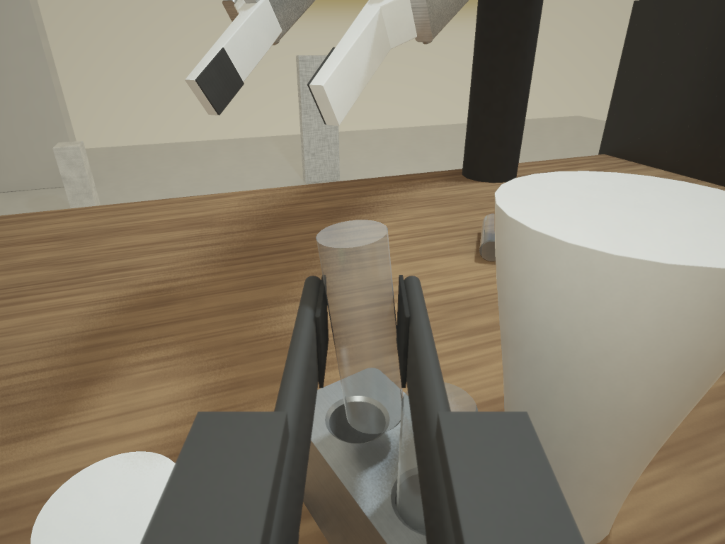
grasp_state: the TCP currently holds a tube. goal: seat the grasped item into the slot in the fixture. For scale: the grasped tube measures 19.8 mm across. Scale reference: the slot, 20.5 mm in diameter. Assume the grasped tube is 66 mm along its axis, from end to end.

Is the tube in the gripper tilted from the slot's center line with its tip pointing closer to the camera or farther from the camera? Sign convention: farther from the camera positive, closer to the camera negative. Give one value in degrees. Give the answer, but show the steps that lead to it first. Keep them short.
If it were straight, the tube would be seen about 46° from end-on
It's seen about 46° from end-on
Its upper end leans 46 - 46 = 0°
Answer: 0
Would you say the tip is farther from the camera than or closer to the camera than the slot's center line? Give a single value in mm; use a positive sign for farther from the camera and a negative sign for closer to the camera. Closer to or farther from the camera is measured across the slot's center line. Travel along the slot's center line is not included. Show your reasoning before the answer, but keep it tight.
Tip at [375, 413], slot at [357, 418]
Gap along the axis ≈ 8.9 mm
Pushed straight in, it lands at [375, 432]
Its miss has a component of 14.4 px closer to the camera
Scale that way ≈ 2.13 px/mm
Offset = 14.4 / 2.13 = 6.8 mm
Answer: -6.8
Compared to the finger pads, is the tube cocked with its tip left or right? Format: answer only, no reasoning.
Right
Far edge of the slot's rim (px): [357, 398]
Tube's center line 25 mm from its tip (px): [367, 354]
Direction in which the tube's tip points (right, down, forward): [0.11, 0.89, 0.45]
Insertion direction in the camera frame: [0.00, 0.89, 0.46]
